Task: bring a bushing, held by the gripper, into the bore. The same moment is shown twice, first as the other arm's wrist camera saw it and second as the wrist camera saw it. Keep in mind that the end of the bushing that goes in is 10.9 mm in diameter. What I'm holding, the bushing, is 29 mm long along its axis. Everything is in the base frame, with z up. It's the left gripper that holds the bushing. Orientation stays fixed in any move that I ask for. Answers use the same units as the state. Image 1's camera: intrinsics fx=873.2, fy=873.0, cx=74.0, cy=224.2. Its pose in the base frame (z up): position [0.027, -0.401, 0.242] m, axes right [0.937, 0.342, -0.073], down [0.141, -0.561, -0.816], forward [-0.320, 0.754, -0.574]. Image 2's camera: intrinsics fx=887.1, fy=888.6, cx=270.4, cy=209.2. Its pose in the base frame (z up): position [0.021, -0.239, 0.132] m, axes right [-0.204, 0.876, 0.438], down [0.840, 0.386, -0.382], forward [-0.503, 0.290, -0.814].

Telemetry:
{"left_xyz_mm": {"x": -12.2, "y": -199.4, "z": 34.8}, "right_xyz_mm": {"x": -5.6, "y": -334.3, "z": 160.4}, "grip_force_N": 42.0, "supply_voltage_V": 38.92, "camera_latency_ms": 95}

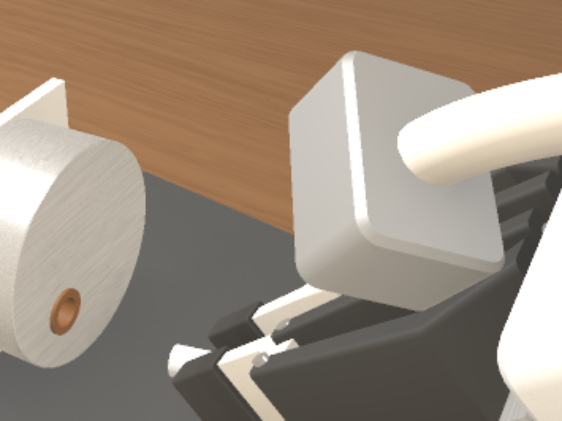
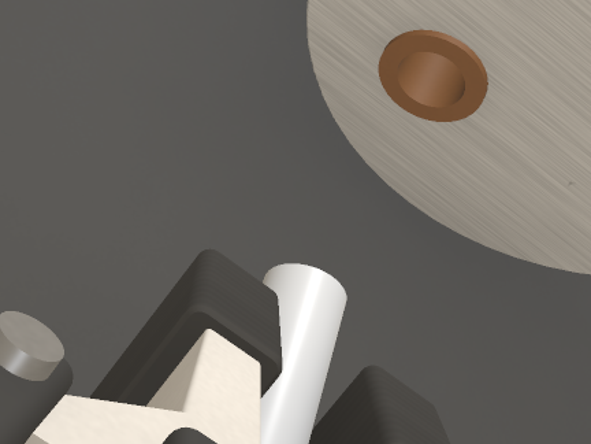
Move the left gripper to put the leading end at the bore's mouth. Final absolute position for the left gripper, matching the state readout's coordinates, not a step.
{"x": -55.5, "y": -185.3, "z": 34.1}
